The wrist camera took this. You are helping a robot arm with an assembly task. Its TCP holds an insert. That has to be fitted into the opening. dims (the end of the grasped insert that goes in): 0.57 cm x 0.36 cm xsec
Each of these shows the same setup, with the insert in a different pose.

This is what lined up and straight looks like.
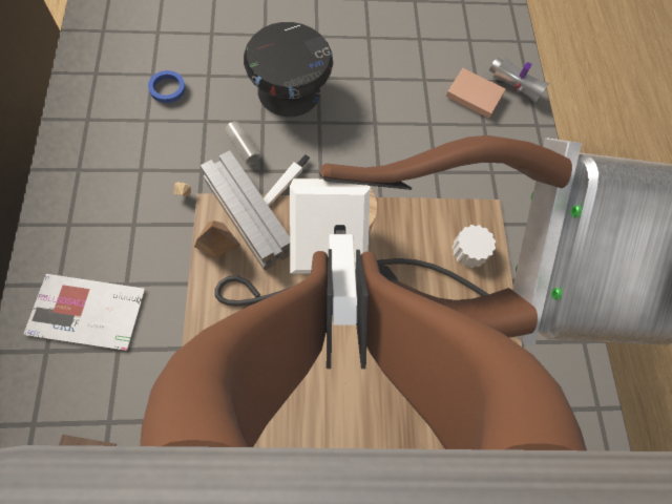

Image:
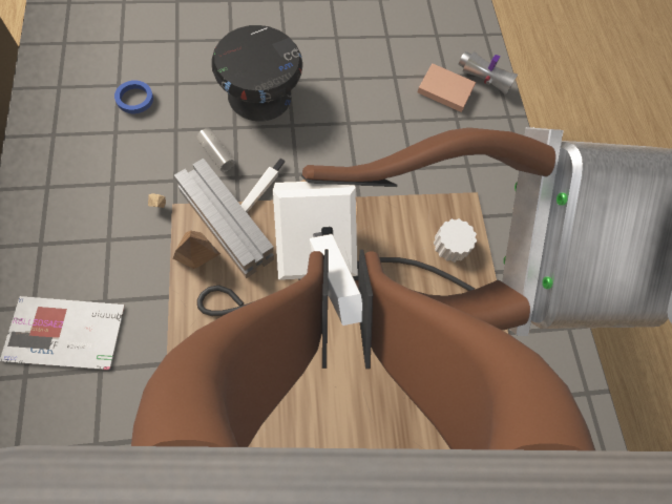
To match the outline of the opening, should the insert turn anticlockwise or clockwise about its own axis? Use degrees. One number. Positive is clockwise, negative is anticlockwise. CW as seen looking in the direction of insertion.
7

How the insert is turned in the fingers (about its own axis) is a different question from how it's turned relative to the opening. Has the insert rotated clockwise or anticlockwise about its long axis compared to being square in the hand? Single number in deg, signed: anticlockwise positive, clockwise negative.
10

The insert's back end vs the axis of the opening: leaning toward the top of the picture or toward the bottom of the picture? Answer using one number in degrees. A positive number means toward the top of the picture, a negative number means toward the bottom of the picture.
0

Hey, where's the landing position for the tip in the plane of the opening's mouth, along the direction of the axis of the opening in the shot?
[318, 238]

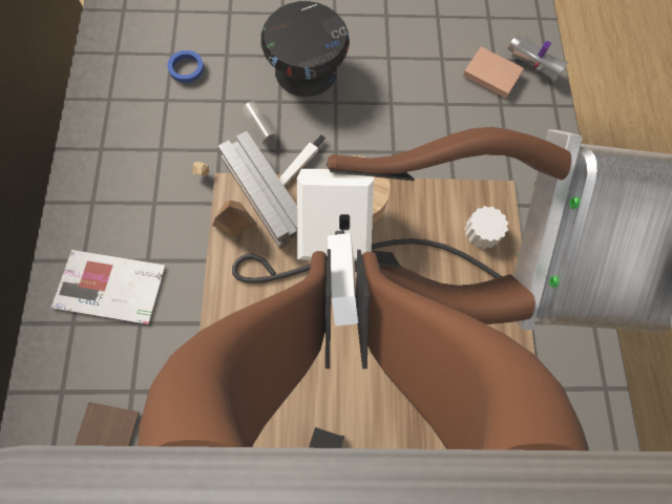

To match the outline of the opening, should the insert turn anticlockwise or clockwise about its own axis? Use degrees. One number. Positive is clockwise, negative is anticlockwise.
8

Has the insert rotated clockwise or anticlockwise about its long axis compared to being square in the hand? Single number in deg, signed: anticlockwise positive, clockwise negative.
8

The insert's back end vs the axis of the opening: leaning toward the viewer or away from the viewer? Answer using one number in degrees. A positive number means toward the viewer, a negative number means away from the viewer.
3

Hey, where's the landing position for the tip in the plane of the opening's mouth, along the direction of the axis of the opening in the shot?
[341, 223]

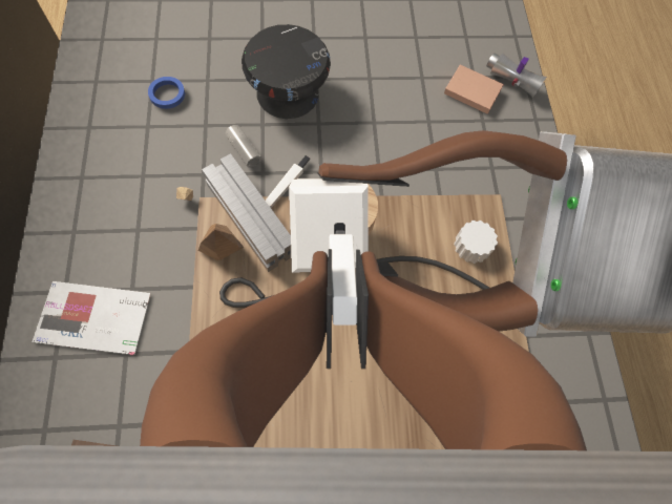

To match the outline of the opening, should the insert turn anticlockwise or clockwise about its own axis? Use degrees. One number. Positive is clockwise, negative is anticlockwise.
-2

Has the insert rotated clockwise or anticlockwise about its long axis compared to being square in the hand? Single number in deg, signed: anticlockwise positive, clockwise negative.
0

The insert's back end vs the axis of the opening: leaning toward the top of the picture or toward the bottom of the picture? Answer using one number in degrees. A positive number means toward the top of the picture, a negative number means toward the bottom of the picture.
0

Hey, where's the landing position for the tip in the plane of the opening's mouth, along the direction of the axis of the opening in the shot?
[339, 231]

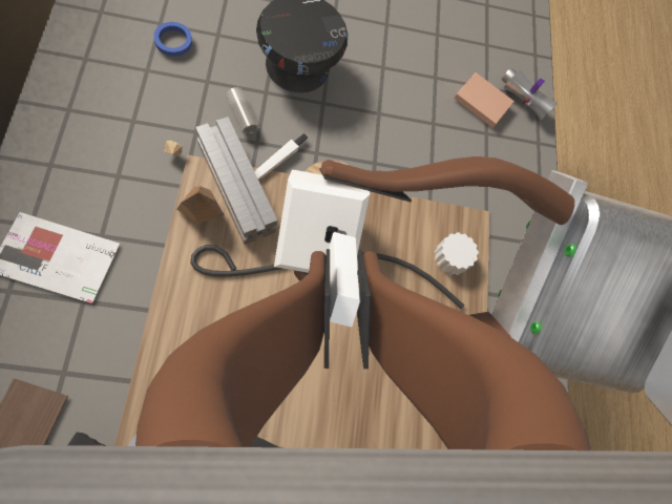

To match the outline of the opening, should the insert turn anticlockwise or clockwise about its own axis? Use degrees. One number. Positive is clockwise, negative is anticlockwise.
-5

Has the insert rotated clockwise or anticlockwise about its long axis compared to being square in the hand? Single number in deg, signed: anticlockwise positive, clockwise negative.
-14

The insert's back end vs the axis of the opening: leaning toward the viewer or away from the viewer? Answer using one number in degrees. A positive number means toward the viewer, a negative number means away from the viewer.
3

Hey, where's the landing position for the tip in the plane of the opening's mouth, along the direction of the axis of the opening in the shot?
[340, 236]

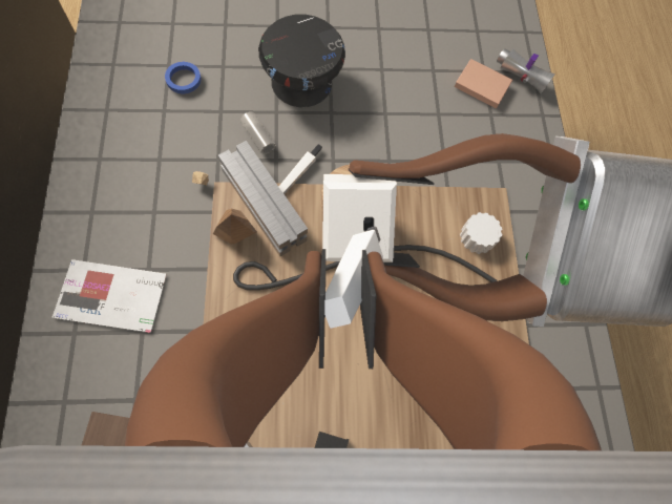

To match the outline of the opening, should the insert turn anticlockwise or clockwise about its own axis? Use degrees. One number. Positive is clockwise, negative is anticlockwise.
20

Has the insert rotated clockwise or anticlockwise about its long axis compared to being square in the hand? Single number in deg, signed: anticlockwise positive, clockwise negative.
20

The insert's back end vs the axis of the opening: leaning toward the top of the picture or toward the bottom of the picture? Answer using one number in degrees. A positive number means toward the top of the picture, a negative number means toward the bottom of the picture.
0

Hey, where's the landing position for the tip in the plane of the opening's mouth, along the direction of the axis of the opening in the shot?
[368, 215]

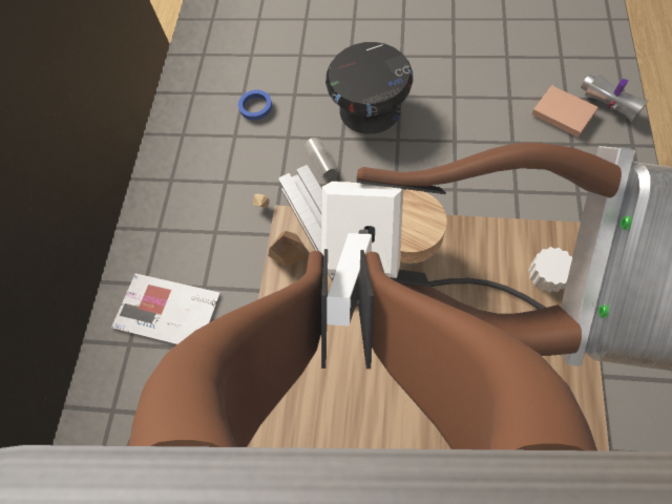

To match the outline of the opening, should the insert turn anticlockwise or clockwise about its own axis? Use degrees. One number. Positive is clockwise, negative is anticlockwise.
0

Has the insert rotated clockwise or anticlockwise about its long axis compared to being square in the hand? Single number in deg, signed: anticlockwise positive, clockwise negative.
0

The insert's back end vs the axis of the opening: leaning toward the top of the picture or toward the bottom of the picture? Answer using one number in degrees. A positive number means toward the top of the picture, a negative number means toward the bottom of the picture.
-3

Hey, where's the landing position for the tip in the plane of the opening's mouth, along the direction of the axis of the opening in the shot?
[367, 231]

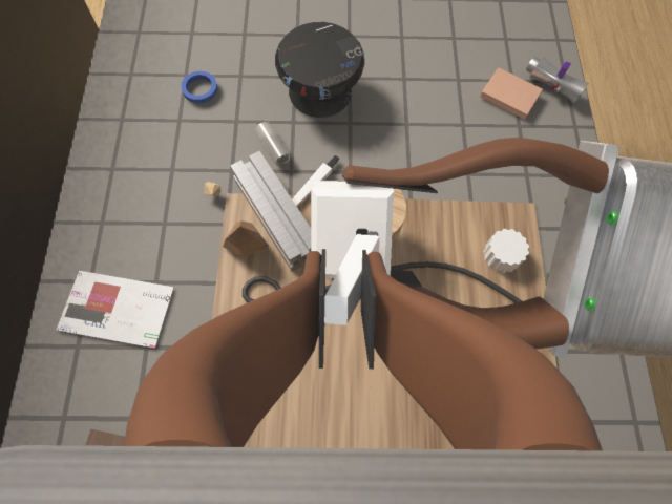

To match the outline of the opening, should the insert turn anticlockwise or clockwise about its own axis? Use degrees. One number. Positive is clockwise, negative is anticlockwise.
0

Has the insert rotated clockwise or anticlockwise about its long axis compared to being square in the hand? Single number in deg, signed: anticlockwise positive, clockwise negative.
0

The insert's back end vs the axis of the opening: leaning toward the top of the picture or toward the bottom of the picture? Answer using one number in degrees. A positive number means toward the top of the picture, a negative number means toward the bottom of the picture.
0

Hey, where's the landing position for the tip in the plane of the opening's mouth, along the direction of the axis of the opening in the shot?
[373, 237]
